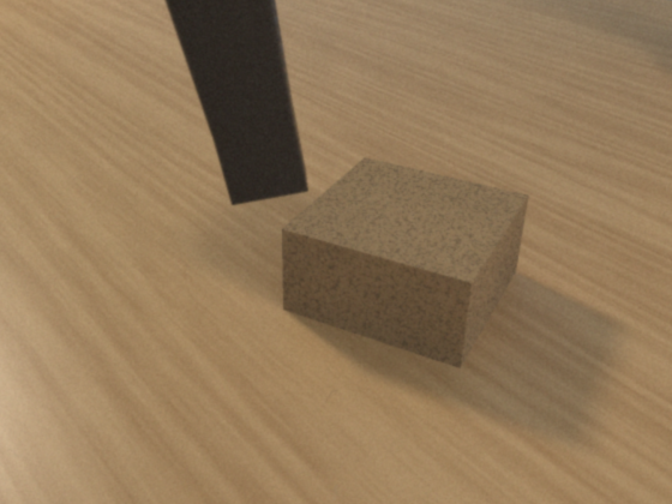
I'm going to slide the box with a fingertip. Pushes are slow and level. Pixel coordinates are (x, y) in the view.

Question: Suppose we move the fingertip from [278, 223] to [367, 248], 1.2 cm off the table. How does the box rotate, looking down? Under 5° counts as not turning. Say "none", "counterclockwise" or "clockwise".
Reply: none
